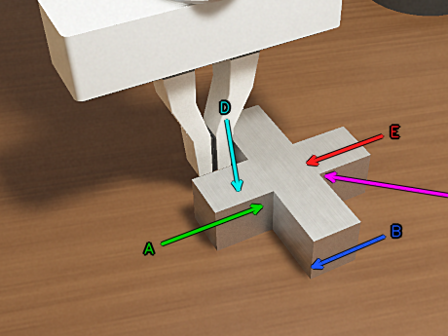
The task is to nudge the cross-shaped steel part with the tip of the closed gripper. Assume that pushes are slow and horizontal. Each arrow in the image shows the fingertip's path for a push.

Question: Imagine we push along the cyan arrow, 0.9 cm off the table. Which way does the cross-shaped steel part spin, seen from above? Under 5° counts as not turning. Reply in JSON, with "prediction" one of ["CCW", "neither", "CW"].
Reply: {"prediction": "CCW"}
